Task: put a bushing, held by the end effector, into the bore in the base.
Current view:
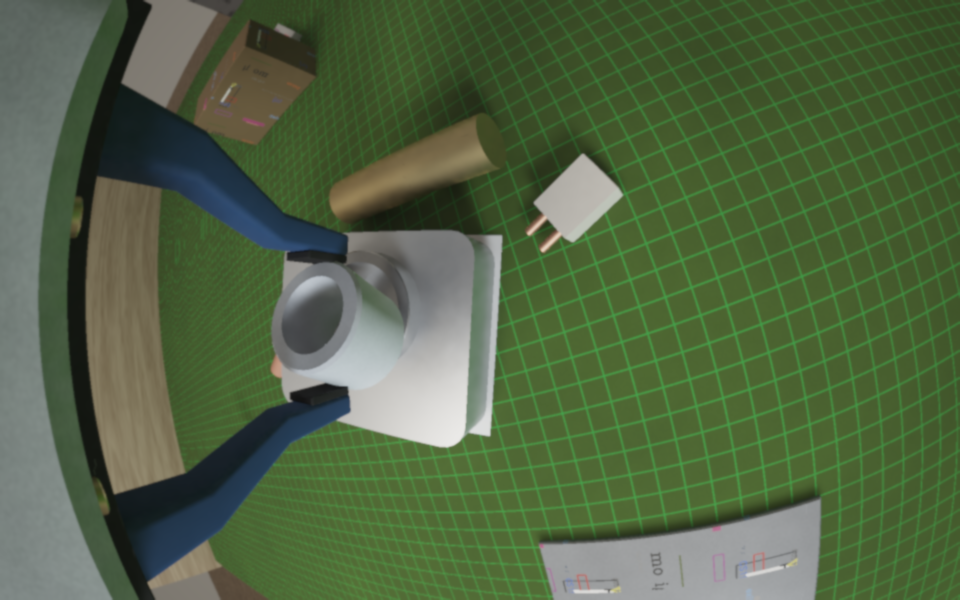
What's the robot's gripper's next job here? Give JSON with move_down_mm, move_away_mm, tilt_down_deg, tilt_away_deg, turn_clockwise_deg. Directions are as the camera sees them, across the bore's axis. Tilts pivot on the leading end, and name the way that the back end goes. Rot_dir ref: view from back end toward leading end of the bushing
{"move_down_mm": -9.6, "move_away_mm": 5.0, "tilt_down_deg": 21, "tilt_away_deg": 3, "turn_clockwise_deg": 0}
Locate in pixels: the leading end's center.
(359, 339)
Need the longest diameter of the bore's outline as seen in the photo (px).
96
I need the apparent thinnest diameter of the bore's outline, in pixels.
75
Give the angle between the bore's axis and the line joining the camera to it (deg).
37
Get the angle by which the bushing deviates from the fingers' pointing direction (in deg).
21
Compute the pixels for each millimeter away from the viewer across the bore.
2.3
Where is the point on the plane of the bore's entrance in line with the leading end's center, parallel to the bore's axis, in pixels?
(372, 337)
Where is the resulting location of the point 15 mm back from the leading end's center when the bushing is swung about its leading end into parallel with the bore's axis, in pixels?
(328, 343)
